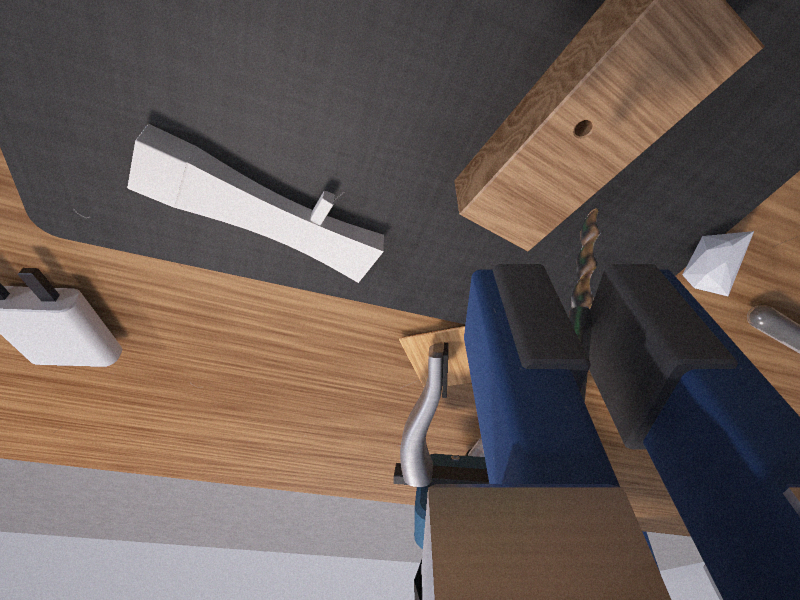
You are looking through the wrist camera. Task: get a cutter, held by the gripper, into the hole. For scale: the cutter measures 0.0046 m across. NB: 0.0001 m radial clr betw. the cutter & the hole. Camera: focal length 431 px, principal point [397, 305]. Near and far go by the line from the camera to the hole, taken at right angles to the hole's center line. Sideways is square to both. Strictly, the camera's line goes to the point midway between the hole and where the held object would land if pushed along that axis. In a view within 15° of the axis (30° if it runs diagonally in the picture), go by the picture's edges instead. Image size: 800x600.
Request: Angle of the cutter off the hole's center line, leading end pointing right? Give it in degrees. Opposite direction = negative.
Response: 16
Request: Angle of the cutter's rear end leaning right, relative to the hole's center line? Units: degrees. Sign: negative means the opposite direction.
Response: -16
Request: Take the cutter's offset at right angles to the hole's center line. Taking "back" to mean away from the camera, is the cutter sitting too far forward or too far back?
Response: too far back
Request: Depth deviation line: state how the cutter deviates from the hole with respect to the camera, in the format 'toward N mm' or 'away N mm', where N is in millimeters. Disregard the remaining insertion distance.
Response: away 6 mm
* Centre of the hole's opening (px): [583, 129]
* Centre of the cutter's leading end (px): [592, 215]
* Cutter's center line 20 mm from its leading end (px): [586, 268]
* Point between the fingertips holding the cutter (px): [561, 308]
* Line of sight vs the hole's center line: 35°
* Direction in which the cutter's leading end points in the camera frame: [0.34, -0.73, 0.60]
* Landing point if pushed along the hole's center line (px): [565, 158]
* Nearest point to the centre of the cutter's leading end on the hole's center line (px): [615, 185]
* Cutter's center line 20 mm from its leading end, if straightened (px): [618, 271]
